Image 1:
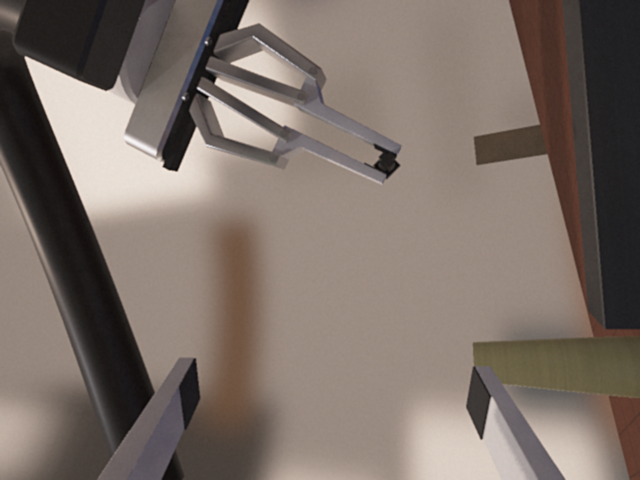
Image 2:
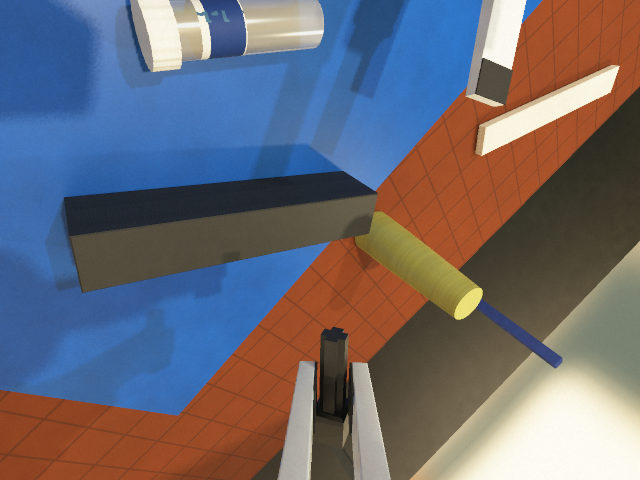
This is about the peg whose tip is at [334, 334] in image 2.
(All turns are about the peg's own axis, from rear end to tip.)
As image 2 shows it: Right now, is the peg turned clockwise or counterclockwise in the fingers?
Clockwise

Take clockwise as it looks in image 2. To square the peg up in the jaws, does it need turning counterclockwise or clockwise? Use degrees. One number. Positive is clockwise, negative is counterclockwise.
-19

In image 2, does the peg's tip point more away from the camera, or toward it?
Toward
